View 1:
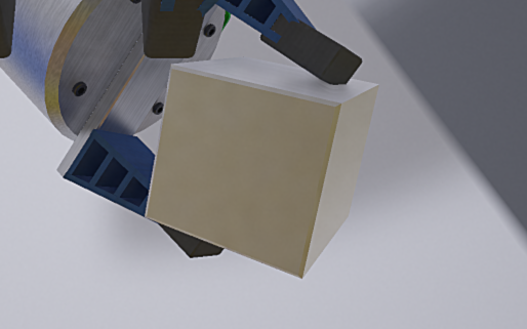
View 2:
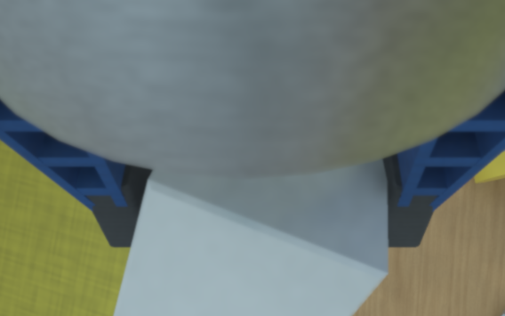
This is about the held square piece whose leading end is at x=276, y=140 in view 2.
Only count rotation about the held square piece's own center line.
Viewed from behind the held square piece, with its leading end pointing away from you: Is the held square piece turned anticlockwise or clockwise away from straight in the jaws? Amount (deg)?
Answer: clockwise, 22°

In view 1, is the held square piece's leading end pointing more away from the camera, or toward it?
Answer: toward
